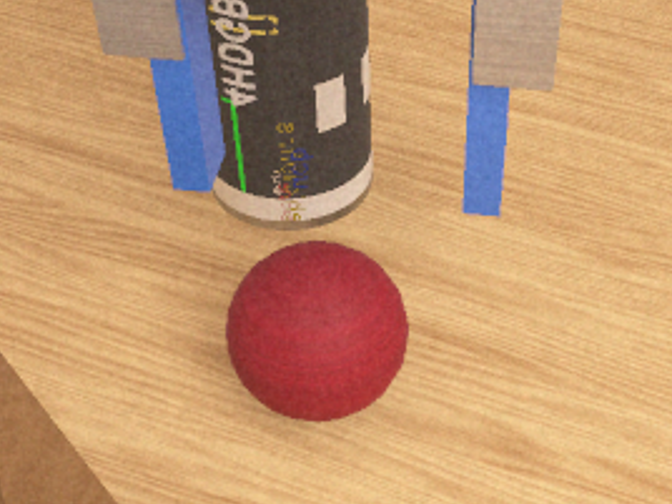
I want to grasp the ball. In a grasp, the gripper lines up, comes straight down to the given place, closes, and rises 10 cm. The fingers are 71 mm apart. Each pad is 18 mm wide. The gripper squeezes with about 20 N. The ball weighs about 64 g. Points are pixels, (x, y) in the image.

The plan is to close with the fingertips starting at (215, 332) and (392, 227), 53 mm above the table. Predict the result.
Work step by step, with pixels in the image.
Way in: clear.
The fingers overlap it by 6 mm from their tips.
They meet a corner or a slope.
That's too steep for friction to hold.
Answer: It slips out of the fingers as they lift.
